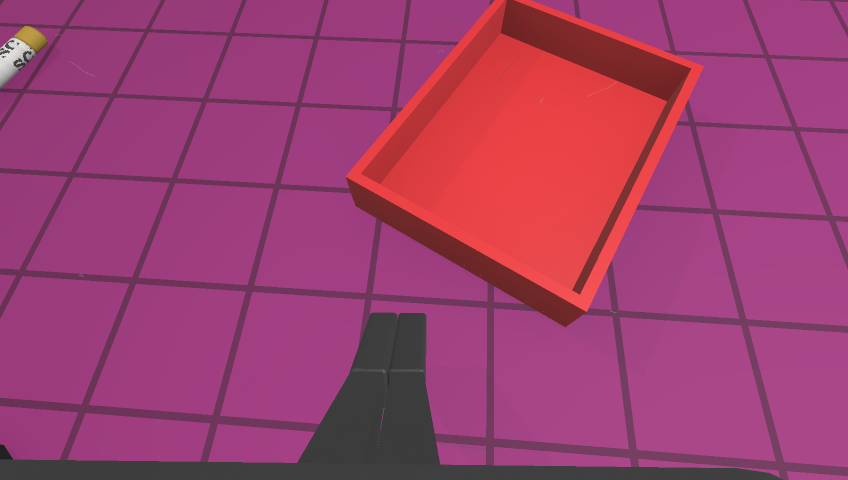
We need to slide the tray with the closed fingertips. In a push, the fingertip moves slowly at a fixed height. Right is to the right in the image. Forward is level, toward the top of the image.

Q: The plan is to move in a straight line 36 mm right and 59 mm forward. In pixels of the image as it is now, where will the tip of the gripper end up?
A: [497, 172]

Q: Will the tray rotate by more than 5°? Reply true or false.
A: false

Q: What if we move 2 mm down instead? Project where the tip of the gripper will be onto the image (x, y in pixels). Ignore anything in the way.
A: [398, 329]
